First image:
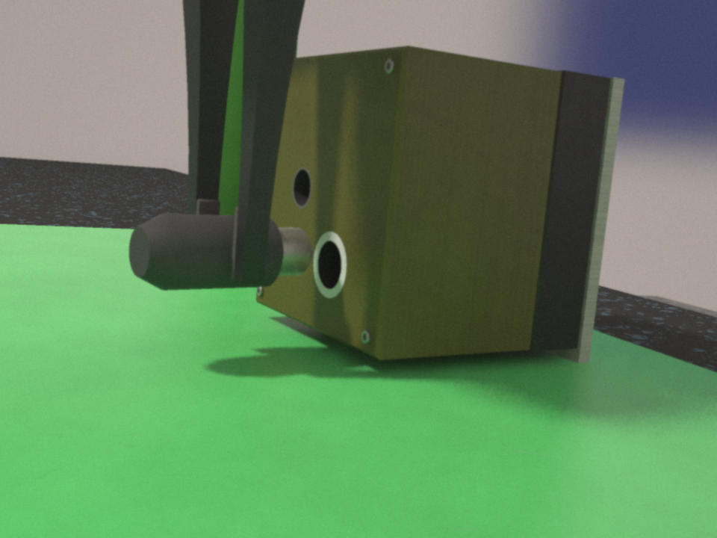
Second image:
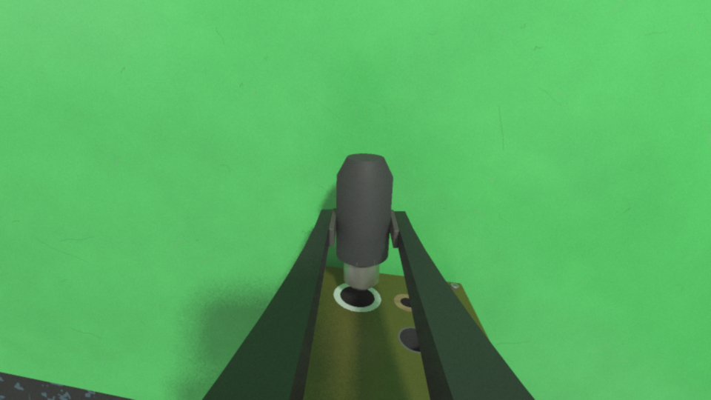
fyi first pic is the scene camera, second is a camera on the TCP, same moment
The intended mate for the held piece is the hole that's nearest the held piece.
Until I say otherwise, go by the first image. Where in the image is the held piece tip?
(303, 251)

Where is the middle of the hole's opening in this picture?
(329, 264)

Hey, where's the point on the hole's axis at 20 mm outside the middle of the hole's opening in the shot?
(271, 264)

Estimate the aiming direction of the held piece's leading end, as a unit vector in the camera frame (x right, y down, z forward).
[0.79, -0.01, 0.62]

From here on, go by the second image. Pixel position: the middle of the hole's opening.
(357, 296)

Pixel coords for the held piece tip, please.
(361, 282)

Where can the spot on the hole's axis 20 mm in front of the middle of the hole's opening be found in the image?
(364, 256)

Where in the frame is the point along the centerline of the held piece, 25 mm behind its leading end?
(363, 228)

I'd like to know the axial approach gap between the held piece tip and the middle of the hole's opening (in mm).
10

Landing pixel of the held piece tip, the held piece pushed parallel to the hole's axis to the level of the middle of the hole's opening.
(357, 302)

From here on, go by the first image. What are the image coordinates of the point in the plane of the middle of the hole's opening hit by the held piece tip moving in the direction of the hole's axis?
(330, 252)

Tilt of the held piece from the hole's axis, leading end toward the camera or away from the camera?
Away

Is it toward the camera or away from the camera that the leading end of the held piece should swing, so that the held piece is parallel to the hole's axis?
Toward

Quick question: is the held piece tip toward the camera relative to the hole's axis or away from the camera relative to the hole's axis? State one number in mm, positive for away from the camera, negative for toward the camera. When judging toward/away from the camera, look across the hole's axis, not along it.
0

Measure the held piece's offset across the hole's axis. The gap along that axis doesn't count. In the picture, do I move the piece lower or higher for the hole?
Move it lower in the picture.

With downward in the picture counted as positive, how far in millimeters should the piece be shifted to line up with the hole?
+4 mm
